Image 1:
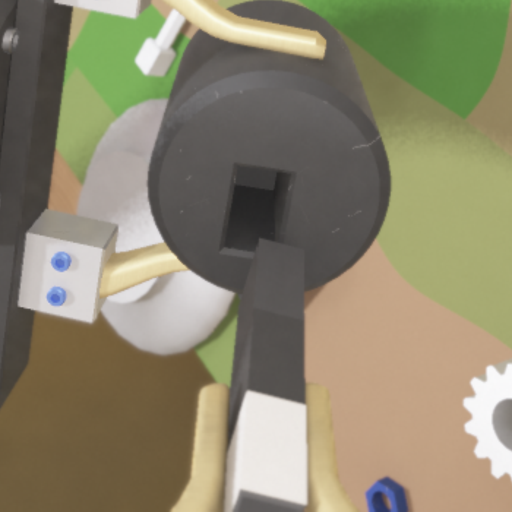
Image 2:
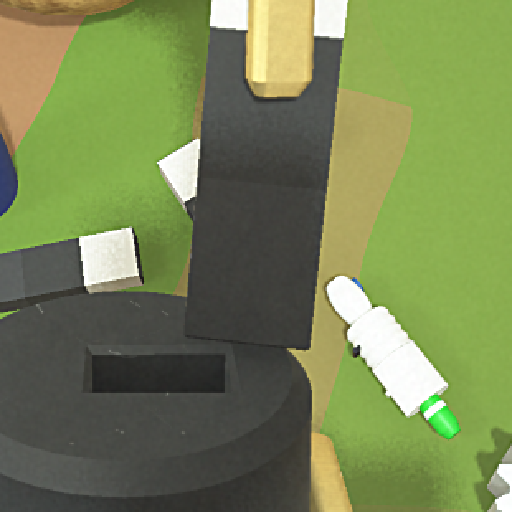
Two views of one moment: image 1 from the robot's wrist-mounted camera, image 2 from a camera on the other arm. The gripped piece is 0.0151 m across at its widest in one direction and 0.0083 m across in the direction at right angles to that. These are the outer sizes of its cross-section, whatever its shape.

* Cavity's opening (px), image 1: (257, 213)
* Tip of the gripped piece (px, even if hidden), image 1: (270, 276)
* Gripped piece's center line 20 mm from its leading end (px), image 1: (267, 351)
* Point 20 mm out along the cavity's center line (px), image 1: (256, 271)
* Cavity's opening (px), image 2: (160, 367)
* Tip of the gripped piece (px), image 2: (245, 329)
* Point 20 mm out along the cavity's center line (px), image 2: (160, 206)
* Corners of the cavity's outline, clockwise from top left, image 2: (92, 348), (225, 348), (233, 389), (89, 389)
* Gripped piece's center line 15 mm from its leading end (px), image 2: (256, 214)
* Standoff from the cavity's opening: 2.7 mm
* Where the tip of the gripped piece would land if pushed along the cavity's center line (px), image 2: (244, 350)
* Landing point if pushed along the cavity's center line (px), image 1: (270, 269)
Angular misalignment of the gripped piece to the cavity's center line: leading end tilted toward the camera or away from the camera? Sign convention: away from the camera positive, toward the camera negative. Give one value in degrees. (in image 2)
1
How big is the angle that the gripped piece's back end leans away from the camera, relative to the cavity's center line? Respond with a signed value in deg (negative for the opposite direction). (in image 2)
-1
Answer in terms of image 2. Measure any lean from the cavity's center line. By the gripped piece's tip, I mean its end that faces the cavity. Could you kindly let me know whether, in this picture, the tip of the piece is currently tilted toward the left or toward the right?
The tip is tilted toward the left.
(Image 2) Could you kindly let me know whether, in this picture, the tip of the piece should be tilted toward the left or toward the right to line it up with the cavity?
The tip should be tilted toward the right.
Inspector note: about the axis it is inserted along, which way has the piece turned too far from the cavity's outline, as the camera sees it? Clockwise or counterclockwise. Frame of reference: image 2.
clockwise
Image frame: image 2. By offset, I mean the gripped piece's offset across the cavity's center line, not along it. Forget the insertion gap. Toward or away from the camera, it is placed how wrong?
Too far away from the camera
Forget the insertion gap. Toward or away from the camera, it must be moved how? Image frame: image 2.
Toward the camera
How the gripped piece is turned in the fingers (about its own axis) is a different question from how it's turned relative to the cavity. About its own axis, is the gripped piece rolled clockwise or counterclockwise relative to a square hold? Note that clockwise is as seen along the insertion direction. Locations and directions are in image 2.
Clockwise
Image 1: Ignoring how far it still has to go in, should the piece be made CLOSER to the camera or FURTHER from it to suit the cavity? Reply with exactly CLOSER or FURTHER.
CLOSER
